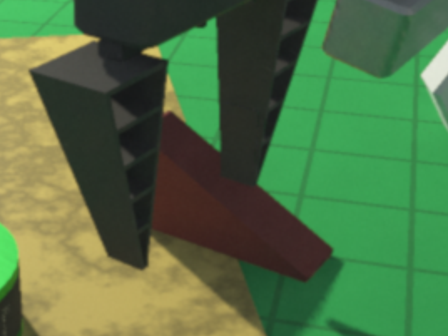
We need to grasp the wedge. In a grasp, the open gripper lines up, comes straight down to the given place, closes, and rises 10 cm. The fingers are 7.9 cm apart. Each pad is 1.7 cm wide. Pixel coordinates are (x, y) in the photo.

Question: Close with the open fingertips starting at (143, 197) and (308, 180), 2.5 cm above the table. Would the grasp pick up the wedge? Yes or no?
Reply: No
